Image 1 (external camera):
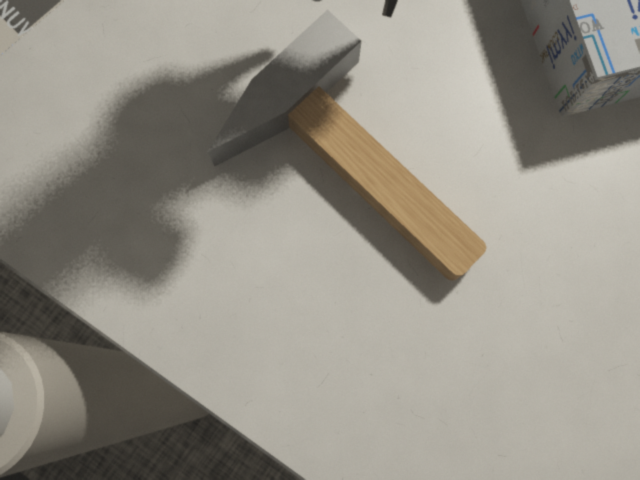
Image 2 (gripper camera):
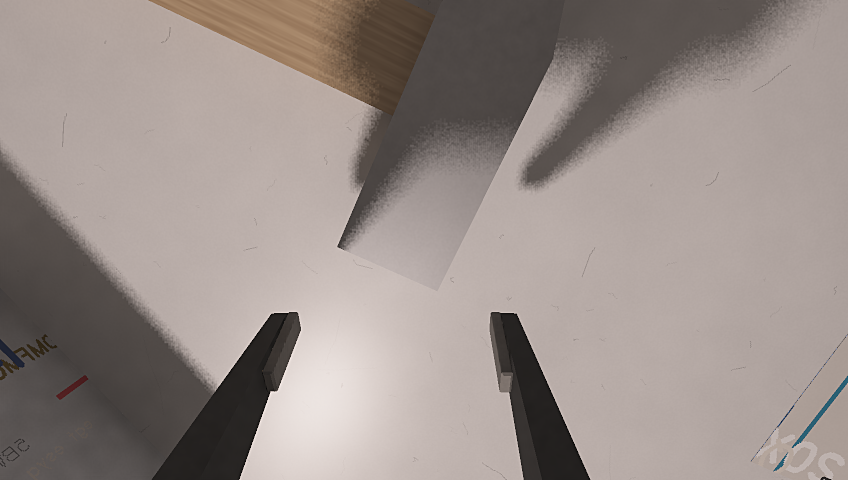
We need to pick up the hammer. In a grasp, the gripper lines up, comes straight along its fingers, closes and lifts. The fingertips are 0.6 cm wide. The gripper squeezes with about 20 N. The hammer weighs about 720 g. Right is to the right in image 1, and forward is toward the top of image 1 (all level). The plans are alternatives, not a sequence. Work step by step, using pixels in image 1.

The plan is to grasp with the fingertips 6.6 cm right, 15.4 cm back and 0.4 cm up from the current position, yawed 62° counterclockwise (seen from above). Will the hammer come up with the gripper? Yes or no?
Open fingertips: (434, 272) and (494, 217)
Their height above the table: 4.8 cm
Way in: clear.
Between the pads: nothing. They close 2.5 cm short of it.
Answer: No

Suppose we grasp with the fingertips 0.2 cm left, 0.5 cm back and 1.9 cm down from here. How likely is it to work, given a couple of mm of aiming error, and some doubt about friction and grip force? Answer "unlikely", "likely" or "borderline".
Open fingertips: (306, 11) and (377, 34)
Their height above the table: 2.5 cm
Way in: clear.
The fingers overlap it by 0.6 cm from their tips.
They meet a corner or a slope.
That's too steep for friction to hold.
Answer: unlikely
